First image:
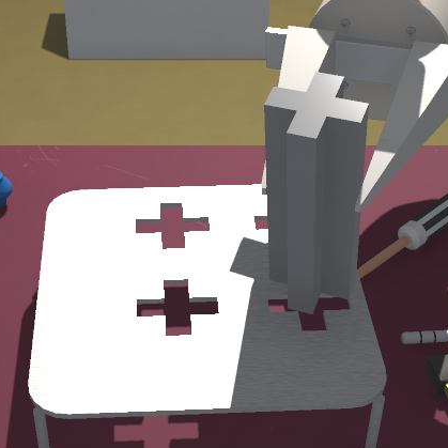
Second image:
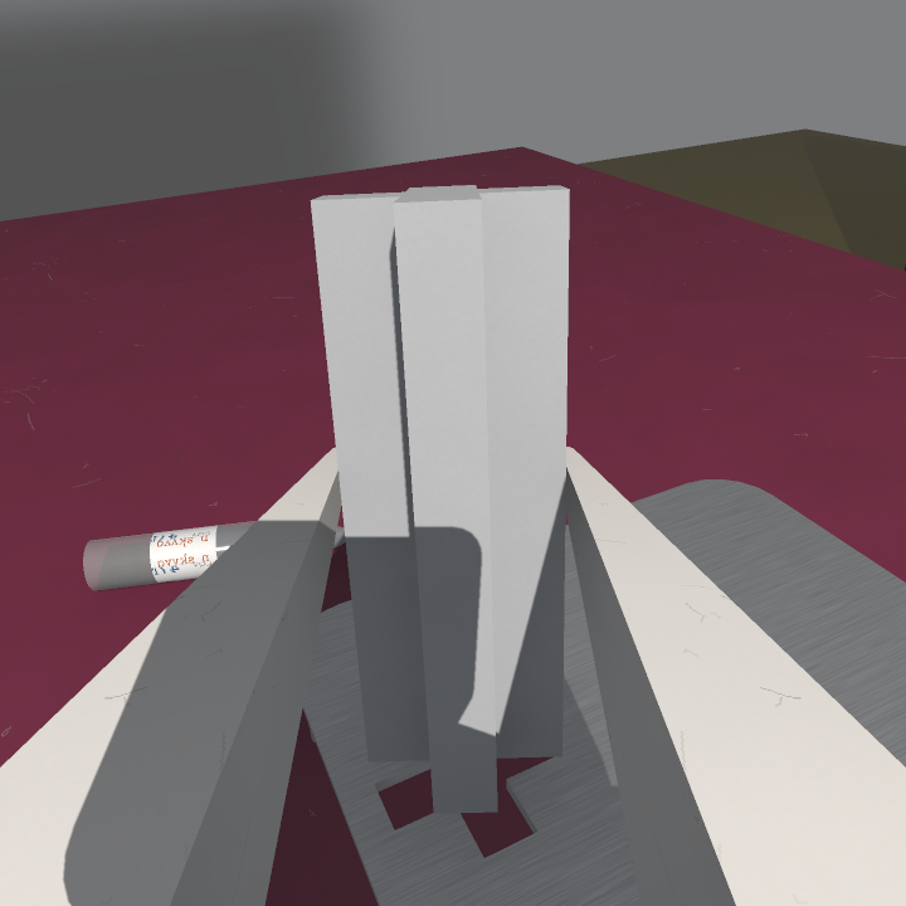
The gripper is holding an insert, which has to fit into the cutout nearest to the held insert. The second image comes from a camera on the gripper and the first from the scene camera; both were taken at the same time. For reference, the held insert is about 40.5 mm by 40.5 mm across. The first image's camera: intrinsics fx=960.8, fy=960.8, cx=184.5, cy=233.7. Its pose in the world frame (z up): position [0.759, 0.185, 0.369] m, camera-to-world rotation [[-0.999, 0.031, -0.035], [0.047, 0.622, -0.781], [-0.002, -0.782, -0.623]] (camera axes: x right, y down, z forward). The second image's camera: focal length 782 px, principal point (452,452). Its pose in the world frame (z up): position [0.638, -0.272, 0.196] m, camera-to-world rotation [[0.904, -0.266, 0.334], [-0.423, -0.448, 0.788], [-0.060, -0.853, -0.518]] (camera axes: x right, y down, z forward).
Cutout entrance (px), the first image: (309,302)
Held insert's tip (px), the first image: (312,280)
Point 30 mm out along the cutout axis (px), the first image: (313,256)
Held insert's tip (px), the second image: (464,738)
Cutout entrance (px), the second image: (468,768)
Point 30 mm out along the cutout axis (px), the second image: (460,675)
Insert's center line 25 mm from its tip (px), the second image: (460,640)
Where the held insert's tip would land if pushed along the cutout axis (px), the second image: (467,776)
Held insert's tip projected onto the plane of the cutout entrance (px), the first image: (310,299)
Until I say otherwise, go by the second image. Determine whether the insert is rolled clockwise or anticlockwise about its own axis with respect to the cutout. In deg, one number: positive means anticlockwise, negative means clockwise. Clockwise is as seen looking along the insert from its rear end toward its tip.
-25
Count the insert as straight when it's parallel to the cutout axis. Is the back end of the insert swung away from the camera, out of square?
Yes
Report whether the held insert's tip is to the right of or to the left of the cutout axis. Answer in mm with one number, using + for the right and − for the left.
0
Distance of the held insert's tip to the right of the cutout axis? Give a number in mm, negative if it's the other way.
0
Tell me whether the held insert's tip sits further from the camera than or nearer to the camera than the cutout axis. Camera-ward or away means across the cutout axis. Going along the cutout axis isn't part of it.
Nearer
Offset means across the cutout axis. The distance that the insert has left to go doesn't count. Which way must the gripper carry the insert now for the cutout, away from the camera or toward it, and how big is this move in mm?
Away from the camera, 2 mm.
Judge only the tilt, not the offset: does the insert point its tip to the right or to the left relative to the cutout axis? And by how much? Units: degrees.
2 degrees left
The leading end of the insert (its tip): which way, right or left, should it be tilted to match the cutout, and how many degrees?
Right, 2°
